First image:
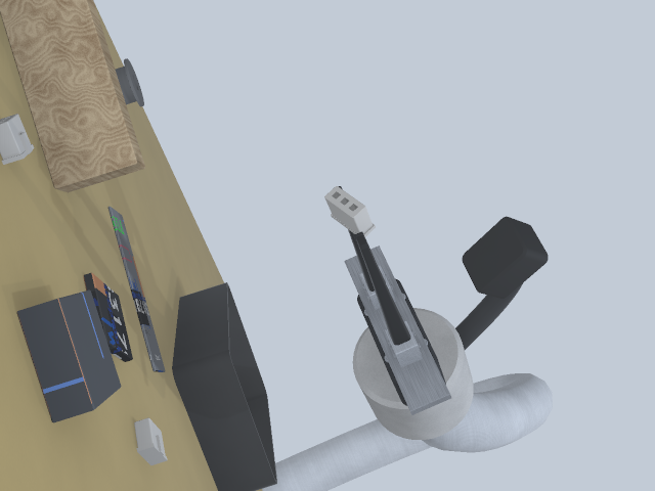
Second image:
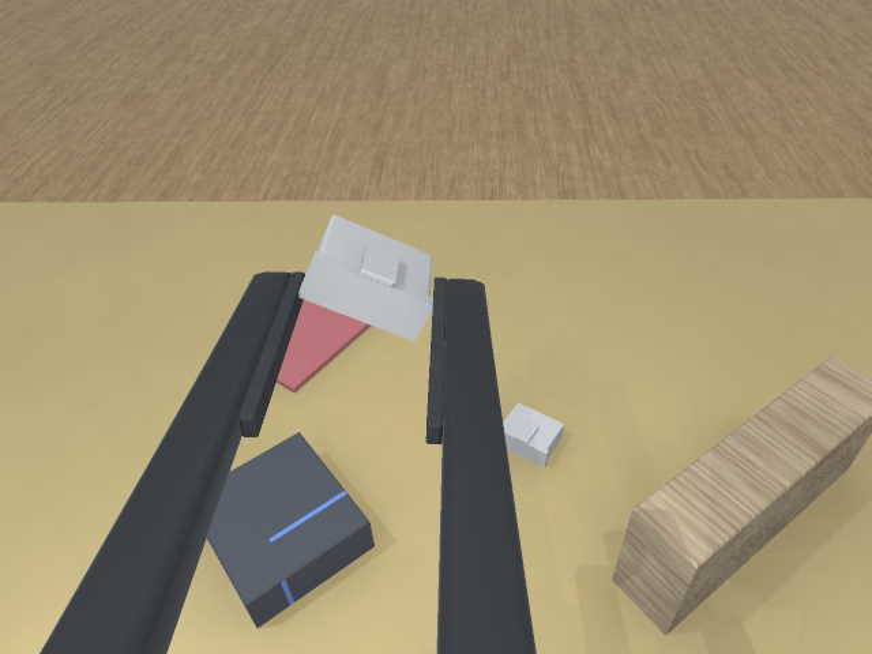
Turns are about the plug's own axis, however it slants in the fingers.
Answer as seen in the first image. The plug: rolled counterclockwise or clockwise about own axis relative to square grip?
counterclockwise

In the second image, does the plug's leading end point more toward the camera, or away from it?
away
